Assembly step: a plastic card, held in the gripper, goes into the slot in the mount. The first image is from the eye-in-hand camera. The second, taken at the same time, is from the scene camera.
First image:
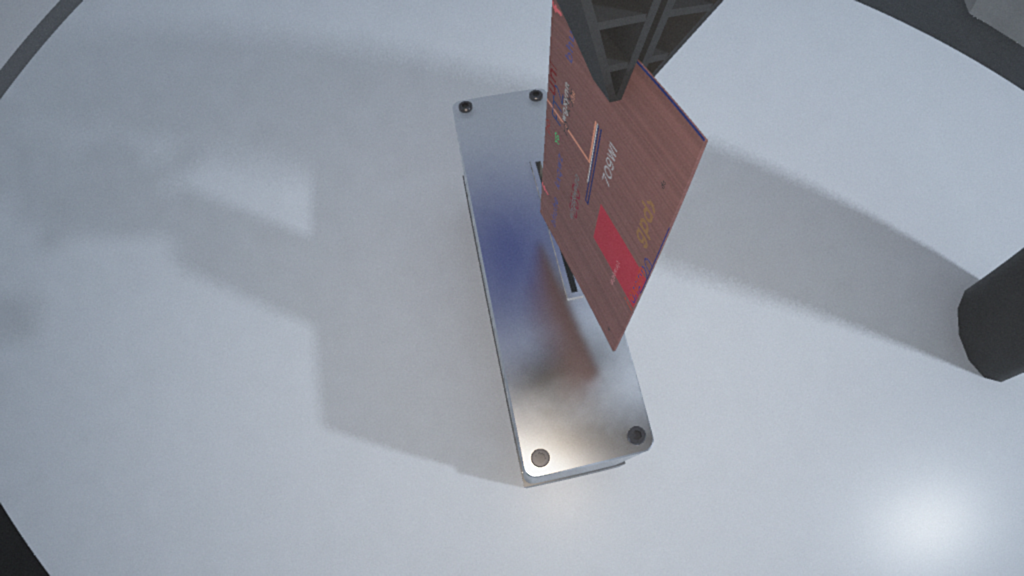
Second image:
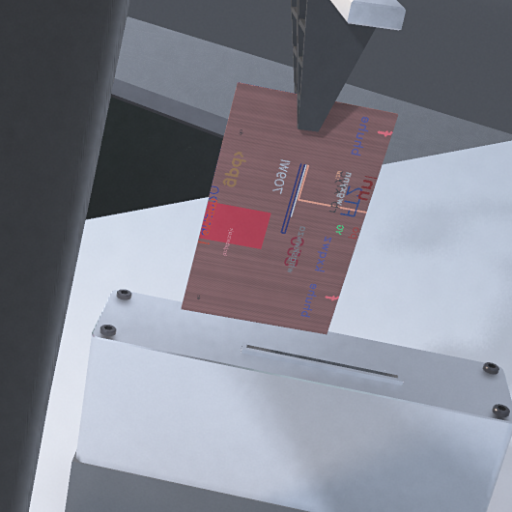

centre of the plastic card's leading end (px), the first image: (575, 276)
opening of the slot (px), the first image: (555, 221)
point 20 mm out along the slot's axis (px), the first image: (558, 189)
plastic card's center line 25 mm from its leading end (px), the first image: (584, 231)
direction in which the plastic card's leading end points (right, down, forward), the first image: [0.01, 0.47, 0.88]
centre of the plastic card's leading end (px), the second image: (254, 321)
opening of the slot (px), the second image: (322, 361)
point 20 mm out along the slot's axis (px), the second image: (333, 312)
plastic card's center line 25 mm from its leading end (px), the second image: (271, 261)
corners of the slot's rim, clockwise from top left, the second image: (247, 344), (397, 375), (397, 378), (247, 347)
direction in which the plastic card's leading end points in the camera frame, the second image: [-0.20, 0.87, 0.45]
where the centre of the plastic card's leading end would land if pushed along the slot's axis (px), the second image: (249, 346)
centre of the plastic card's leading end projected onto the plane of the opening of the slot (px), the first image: (572, 289)
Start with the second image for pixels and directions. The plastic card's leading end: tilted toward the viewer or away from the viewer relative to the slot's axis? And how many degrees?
1° away
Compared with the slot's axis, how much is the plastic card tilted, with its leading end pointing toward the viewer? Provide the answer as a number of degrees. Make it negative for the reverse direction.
-1
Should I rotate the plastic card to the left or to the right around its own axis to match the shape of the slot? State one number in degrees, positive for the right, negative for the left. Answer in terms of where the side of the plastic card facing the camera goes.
-10
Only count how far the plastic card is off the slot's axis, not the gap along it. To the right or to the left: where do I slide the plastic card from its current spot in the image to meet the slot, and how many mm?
To the right, 27 mm
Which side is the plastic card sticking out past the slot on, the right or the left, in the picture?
left
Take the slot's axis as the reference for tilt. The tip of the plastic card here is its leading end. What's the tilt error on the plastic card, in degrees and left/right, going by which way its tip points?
4° left
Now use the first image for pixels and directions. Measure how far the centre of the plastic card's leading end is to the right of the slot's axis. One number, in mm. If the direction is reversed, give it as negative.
9
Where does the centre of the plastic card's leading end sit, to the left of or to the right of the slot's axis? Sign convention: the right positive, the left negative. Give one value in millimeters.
9
